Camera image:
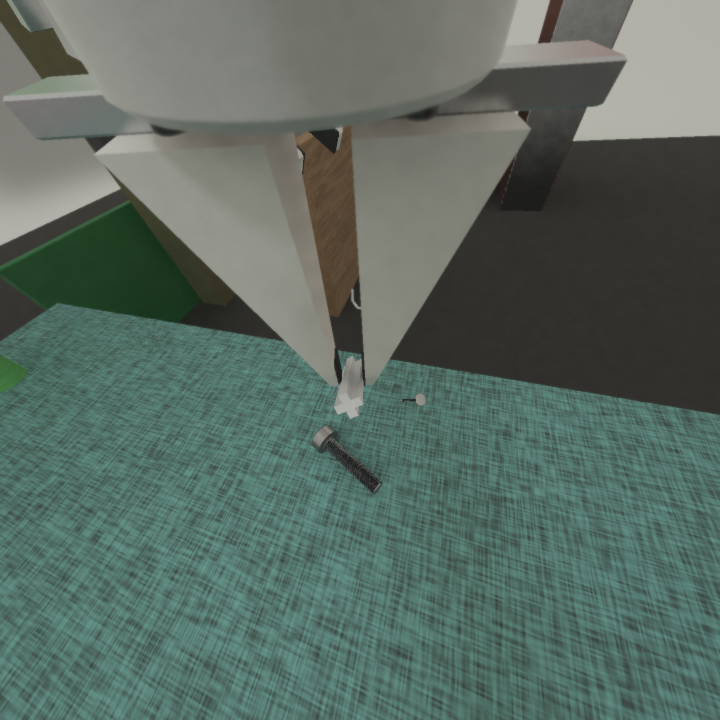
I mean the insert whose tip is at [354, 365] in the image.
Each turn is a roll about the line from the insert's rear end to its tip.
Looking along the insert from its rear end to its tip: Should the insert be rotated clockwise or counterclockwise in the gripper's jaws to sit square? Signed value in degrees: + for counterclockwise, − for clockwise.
-22
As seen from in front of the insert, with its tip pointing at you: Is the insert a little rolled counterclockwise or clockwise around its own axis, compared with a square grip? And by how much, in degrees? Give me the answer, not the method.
clockwise, 22°
